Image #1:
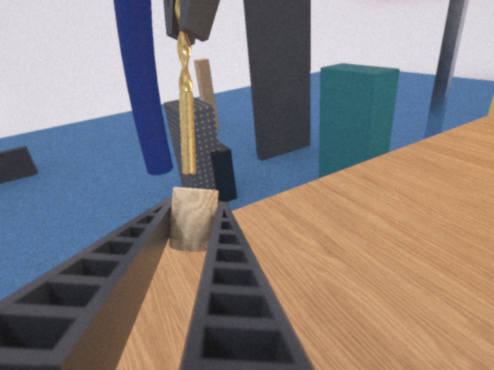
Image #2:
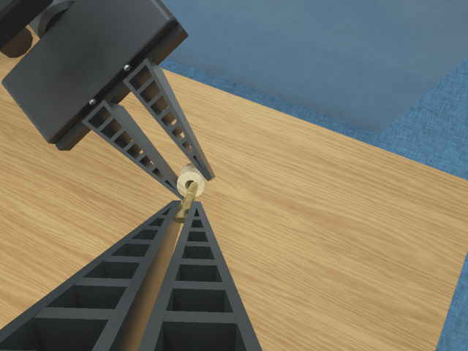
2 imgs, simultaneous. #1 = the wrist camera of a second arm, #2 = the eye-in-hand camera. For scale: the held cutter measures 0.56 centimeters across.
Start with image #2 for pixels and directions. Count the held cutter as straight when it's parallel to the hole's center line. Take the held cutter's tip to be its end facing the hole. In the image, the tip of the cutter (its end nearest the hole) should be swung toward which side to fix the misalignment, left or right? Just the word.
left
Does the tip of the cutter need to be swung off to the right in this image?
No.
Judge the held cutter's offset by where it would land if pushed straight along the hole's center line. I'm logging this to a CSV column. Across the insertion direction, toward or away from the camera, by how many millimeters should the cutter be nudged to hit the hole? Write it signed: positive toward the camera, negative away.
-2.3
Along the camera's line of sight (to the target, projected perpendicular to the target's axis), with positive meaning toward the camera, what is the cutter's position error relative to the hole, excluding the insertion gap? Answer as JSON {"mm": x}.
{"mm": 2.3}
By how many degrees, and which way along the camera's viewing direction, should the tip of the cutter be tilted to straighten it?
9° toward the camera
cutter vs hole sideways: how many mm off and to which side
2.3 mm, right
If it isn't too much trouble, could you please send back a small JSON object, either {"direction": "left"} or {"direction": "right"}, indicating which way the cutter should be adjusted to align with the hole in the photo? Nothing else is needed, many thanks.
{"direction": "left"}
